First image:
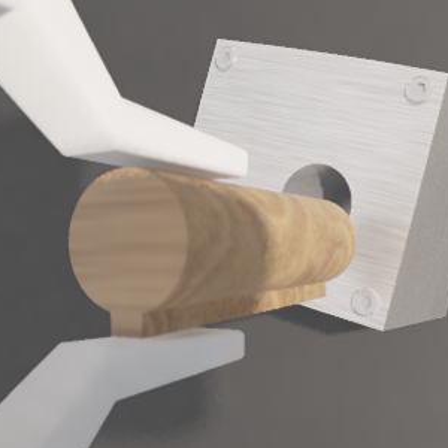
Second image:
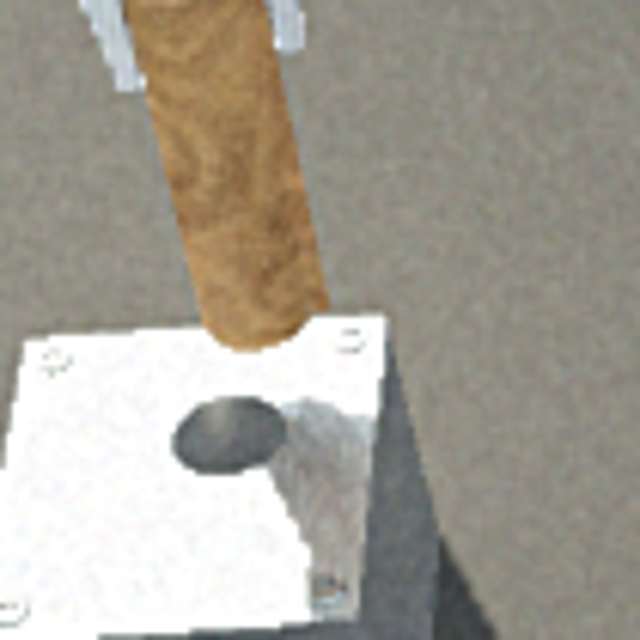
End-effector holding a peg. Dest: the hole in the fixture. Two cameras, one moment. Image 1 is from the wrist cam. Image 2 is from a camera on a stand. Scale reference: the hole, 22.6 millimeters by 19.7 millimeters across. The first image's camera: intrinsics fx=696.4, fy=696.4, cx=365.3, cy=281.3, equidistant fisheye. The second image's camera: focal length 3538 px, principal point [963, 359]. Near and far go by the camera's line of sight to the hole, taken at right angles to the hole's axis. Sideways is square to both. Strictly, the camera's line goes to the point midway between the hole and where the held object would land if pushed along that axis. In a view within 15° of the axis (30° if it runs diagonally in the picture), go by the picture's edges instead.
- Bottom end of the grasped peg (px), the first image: [316, 241]
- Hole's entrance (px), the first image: [315, 203]
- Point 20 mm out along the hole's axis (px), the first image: [276, 194]
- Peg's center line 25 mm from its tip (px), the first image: [271, 240]
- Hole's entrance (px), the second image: [227, 435]
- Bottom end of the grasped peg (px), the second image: [258, 317]
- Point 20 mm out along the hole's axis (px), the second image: [202, 356]
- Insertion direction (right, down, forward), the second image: [0.05, 0.67, 0.74]
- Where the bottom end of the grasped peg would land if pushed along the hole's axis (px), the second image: [278, 385]
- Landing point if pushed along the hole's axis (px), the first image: [346, 244]
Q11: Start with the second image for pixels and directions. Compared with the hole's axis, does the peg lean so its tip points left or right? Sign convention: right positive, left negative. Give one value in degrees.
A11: -3
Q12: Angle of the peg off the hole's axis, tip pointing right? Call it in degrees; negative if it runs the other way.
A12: -3
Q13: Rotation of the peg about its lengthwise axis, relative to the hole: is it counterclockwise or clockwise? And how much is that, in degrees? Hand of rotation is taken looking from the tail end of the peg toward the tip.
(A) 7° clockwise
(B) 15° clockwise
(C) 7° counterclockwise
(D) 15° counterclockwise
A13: D
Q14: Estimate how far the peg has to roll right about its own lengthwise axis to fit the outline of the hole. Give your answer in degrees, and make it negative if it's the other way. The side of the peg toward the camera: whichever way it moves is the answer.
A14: -15
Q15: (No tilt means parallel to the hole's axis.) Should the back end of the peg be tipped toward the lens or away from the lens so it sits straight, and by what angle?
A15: Toward the lens, 6°
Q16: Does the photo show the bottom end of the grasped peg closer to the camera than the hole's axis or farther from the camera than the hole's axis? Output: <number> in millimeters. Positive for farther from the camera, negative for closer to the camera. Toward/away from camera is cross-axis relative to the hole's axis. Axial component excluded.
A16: 7.9
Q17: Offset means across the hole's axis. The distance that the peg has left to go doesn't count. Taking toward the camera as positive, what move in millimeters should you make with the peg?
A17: 7.9 mm
